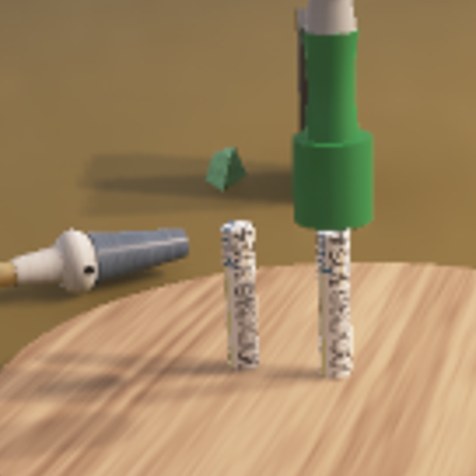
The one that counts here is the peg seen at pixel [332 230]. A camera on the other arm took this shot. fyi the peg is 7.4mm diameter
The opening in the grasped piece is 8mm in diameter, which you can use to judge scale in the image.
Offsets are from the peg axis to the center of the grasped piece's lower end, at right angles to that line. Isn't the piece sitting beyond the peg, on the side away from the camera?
No
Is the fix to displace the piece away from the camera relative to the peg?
Yes
